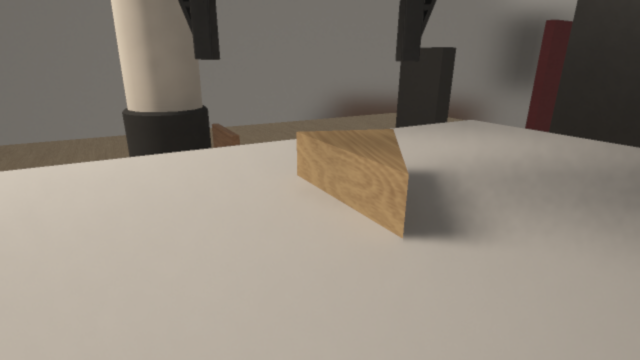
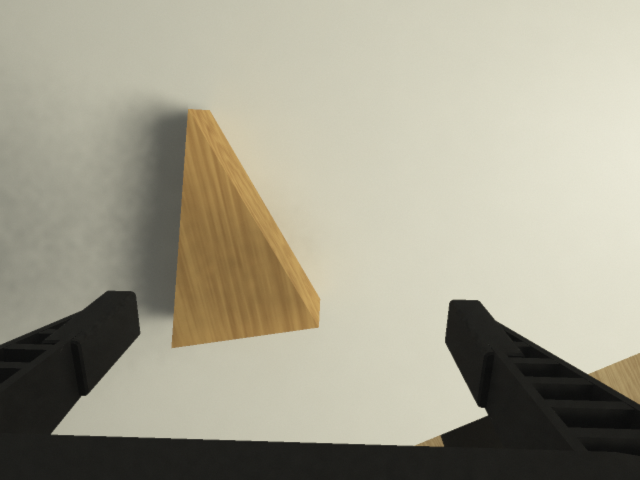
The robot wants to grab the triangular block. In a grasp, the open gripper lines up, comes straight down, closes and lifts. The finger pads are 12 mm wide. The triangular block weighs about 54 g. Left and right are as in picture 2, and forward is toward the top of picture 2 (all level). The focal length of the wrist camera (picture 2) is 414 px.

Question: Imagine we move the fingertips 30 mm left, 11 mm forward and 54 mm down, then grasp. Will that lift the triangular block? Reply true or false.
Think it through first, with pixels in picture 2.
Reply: Open fingertips: (121, 231) and (343, 237)
Their height above the table: 18 mm
Way in: clear.
The fingers overlap it by 11 mm from their tips.
Width at the pads: 40 mm
Once gripped, the pads press on it about 20° from head-on.
Weight: about 54 g
Center of mass: (235, 258), 12 mm horizontally from the middle of where it's gripped
The pads can hold that.
Answer: true

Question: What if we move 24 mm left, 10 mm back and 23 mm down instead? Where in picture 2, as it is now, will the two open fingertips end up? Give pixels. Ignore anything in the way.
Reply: (104, 310) and (360, 316)

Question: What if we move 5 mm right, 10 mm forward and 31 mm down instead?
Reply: (184, 250) and (439, 257)
